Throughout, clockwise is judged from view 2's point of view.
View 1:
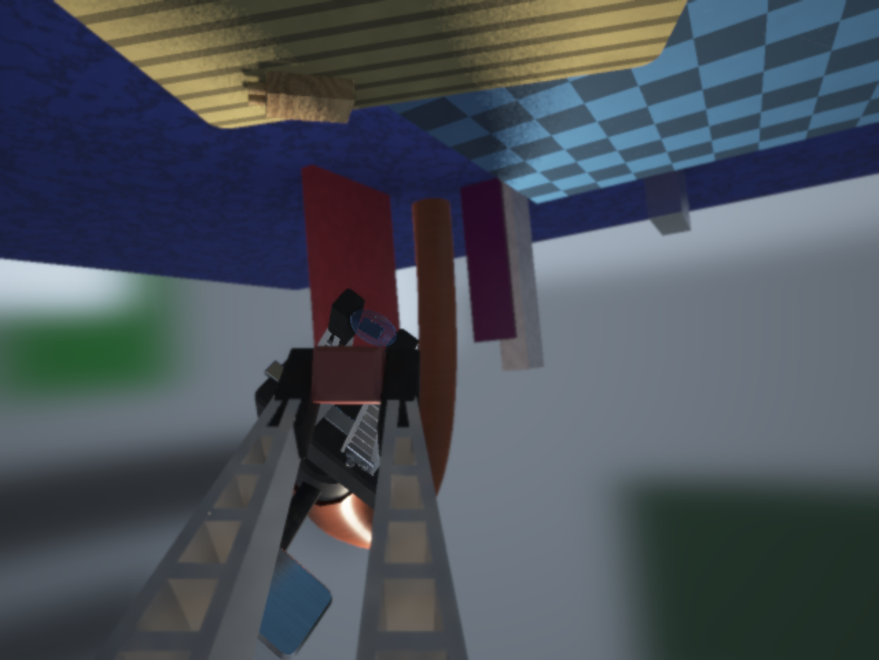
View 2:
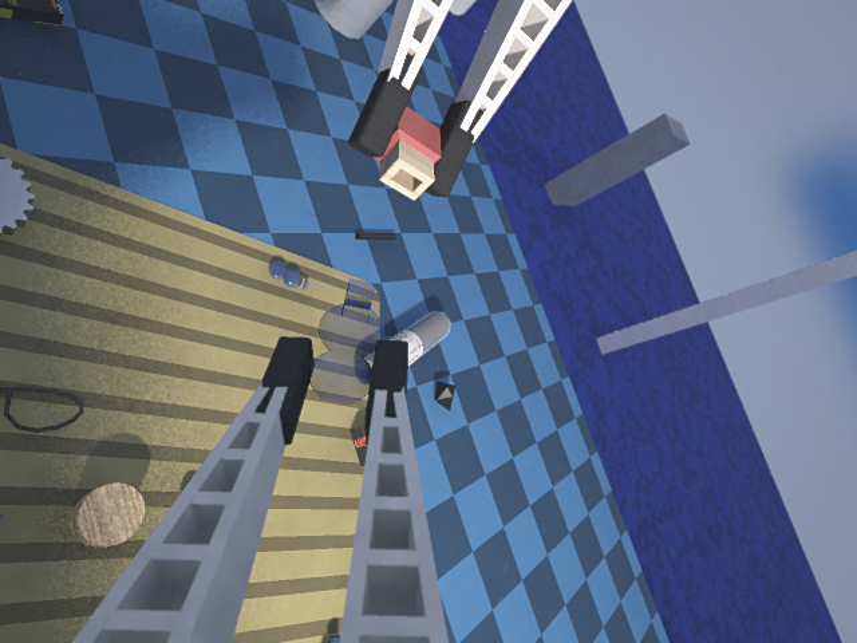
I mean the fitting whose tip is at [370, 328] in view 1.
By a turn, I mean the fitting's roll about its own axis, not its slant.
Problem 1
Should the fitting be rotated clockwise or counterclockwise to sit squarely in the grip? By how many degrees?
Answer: 6.8° counterclockwise
